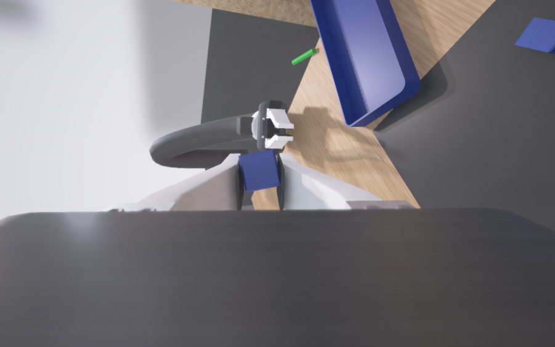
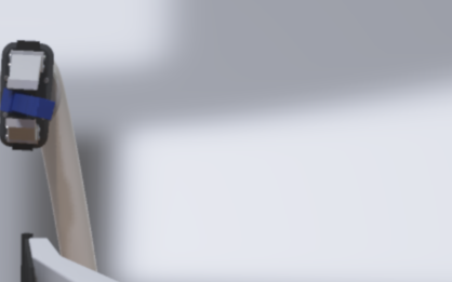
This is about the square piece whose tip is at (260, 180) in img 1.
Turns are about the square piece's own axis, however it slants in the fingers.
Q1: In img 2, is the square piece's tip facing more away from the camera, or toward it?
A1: Toward
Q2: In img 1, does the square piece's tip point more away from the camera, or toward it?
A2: Away
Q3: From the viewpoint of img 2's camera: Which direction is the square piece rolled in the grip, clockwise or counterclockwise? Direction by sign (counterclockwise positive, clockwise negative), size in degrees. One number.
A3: -11
